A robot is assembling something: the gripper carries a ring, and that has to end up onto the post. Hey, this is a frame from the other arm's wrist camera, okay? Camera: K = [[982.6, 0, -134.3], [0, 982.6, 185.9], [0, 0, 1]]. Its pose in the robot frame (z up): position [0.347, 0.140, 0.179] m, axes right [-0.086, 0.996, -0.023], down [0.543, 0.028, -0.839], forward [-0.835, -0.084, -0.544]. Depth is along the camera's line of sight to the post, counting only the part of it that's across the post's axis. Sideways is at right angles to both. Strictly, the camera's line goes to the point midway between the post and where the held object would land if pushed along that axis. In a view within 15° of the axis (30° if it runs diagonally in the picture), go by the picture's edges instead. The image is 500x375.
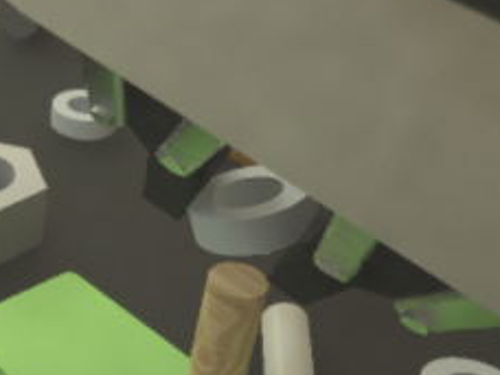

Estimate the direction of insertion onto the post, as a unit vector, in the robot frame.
[0.00, 0.00, -1.00]

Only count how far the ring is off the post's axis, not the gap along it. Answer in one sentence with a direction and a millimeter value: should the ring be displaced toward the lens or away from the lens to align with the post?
It should be displaced 4 mm toward the lens.

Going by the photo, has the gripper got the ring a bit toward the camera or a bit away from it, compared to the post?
A bit away from the camera, 4 mm.

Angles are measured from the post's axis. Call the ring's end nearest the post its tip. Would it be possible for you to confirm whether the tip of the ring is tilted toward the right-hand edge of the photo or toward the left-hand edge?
It is tilted toward the right-hand edge.

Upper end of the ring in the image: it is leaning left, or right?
left

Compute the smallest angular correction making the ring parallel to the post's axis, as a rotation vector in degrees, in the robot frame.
[-19, 11, 0]

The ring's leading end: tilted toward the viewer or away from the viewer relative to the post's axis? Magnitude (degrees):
toward, 3 degrees

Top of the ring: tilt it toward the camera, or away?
Toward

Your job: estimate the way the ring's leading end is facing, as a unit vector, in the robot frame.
[0.18, 0.33, -0.93]

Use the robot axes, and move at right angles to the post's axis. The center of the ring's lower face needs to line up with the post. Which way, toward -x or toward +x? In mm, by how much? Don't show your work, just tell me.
+x, 4 mm
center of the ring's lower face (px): (256, 226)
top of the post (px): (238, 279)
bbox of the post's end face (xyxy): [208, 262, 268, 297]
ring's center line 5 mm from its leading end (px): (251, 205)
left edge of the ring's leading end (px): (196, 232)
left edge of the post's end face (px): (208, 272)
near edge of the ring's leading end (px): (247, 256)
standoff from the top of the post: 11 mm
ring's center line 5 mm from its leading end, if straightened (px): (260, 206)
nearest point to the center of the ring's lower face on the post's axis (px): (248, 237)
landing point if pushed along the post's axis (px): (246, 268)
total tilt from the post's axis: 22 degrees
